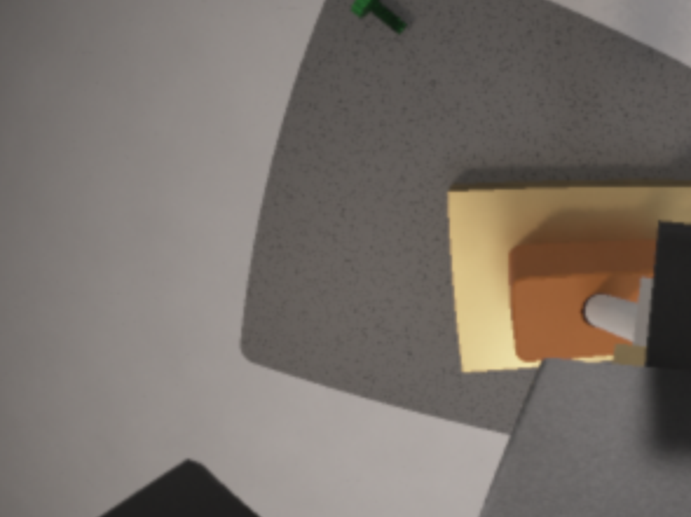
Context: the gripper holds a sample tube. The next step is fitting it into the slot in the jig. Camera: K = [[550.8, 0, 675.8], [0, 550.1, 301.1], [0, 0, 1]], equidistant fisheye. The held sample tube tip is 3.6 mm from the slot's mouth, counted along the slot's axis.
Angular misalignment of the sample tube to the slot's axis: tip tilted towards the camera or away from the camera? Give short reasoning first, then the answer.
Tip at (600, 310)
30 mm back along its center line: (622, 317)
If it were straight, that would be at (613, 338)
The difference has a component of 12.5 px towards the camera
At about 1.99 px/mm, that's 12.5 / 1.99 = 6.3 mm
Its tail end leans asin(6.3 / 30) = 12° that way, so its tip points away from the camera
So: Away
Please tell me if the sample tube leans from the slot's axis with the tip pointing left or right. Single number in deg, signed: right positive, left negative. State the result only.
-14
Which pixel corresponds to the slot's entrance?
(598, 310)
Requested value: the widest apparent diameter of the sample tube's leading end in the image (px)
29 px
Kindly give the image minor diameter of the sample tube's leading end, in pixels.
27 px
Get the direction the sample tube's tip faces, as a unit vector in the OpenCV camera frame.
[-0.46, -0.10, 0.88]
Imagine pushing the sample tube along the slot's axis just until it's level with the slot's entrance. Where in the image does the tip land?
(598, 307)
